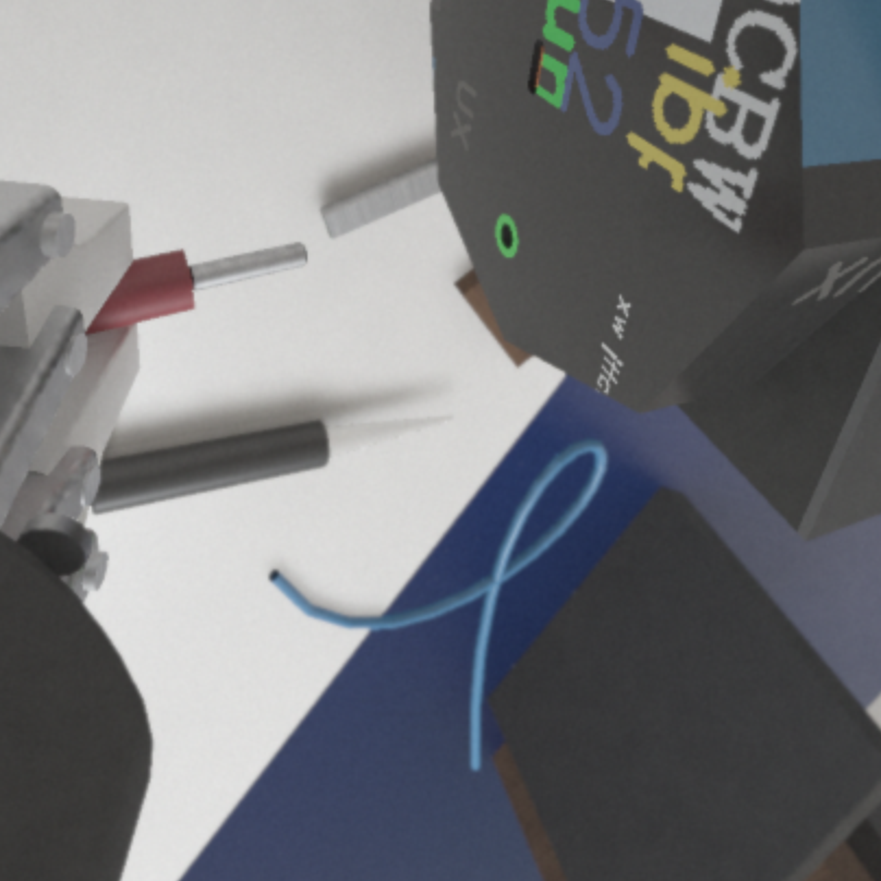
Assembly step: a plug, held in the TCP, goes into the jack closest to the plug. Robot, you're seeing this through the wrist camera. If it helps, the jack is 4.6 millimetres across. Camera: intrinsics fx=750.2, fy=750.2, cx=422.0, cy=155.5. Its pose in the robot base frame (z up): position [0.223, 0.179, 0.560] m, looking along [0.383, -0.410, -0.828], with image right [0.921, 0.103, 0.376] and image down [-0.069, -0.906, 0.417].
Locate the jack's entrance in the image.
(506, 236)
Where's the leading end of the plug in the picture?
(305, 253)
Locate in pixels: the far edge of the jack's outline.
(500, 236)
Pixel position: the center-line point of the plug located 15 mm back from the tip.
(208, 274)
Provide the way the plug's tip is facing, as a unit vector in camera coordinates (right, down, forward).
[0.90, -0.16, 0.40]
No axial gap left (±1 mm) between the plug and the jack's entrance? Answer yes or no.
no
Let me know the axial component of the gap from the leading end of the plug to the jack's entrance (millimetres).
35.1
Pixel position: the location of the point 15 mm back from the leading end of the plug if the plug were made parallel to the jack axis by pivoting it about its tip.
(207, 265)
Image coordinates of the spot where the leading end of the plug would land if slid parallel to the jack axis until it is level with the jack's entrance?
(500, 229)
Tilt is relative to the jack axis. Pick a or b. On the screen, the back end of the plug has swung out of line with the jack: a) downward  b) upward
a
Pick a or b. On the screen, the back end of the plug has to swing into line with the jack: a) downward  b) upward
b
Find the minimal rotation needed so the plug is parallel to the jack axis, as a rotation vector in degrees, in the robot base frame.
[0, -3, -4]
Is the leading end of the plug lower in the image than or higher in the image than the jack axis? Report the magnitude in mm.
1.3 mm higher
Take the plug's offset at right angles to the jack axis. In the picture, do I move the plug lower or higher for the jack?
Move it lower in the picture.
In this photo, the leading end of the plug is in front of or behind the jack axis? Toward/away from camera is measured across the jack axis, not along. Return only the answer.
behind
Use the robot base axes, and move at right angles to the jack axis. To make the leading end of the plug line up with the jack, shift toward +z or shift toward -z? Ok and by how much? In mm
2.3 mm +z
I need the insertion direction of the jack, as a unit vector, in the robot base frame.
[1.00, 0.00, 0.00]
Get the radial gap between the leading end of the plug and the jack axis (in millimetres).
2.3
